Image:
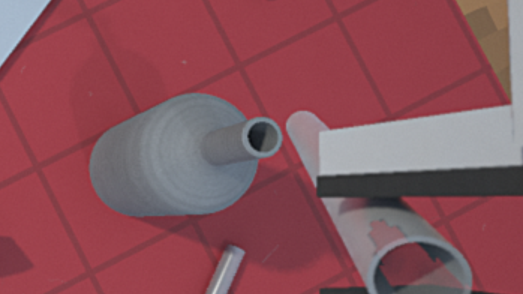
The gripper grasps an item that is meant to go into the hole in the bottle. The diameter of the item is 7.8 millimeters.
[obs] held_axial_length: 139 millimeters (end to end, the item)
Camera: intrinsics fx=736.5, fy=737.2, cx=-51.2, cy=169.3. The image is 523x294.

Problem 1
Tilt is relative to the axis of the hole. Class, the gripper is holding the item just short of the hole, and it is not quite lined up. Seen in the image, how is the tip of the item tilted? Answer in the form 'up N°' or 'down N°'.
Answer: up 6°
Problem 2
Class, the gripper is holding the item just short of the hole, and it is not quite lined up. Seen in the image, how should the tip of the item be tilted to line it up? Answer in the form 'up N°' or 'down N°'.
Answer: down 6°
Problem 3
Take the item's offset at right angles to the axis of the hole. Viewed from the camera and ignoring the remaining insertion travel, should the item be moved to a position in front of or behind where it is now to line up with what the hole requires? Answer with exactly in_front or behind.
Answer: in_front
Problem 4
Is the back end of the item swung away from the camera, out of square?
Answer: No
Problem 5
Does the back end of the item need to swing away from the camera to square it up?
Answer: Yes
